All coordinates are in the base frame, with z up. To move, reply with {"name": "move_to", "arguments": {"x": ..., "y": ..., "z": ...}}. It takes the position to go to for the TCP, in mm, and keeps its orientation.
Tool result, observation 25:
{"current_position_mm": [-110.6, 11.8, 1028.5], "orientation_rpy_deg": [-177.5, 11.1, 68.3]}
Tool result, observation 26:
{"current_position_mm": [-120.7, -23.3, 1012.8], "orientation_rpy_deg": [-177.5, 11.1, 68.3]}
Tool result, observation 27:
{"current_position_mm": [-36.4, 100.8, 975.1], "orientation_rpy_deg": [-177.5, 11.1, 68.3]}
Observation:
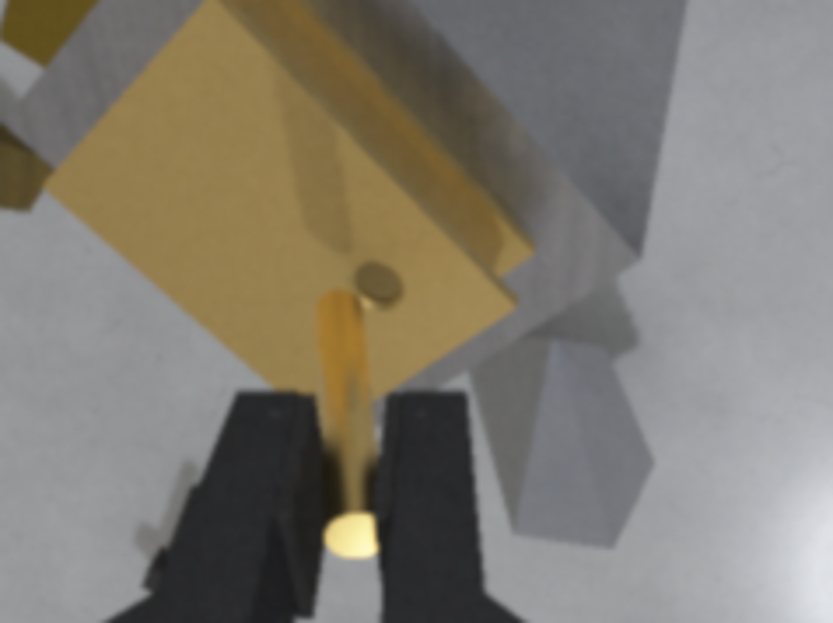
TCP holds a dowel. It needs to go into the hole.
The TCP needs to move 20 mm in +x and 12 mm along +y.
{"name": "move_to", "arguments": {"x": -16.4, "y": 112.8, "z": 975.1}}
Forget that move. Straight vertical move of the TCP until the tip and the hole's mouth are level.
{"name": "move_to", "arguments": {"x": -36.4, "y": 100.8, "z": 969.9}}
